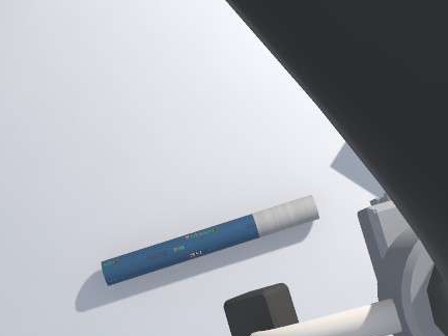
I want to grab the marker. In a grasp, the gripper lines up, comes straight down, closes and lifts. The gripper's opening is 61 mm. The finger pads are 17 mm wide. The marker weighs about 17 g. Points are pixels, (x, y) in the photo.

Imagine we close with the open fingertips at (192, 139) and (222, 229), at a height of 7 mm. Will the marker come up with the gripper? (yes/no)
no
